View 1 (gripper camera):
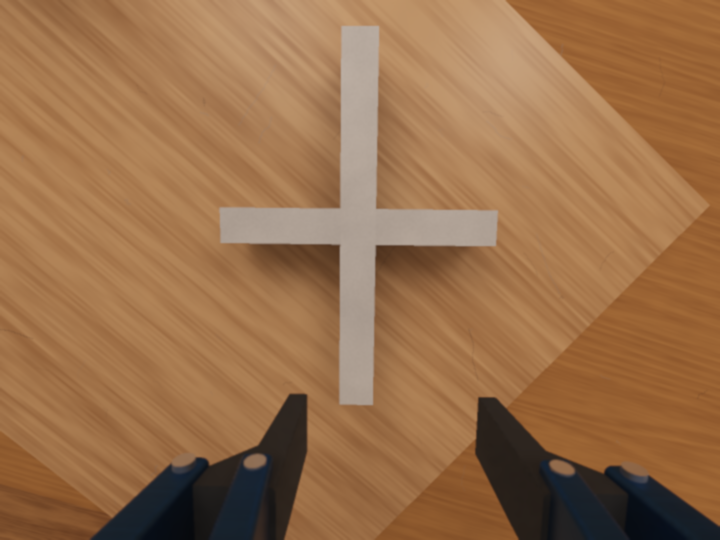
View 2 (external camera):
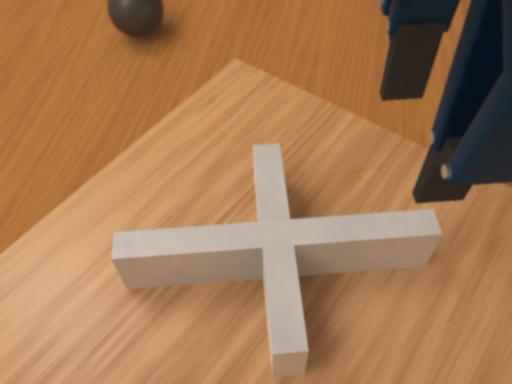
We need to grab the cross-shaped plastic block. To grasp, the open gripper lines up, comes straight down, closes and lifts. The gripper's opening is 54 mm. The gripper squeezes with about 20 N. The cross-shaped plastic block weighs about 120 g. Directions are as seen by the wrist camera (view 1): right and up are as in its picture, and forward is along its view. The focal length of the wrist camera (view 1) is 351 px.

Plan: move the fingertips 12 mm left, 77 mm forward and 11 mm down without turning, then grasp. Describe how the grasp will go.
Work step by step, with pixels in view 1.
Open fingertips: [307, 381] and [407, 383]
Their height above the table: 5 mm
Way in: clear.
The fingers overlap it by 28 mm from their tips.
Width at the pads: 14 mm
Once gripped, the pads press on it head-on.
Weight: about 120 g
Center of mass: [358, 227], 79 mm horizontally from the middle of where it's gripped
The pads can hold that.
Answer: It's held firmly, and lifts cleanly.
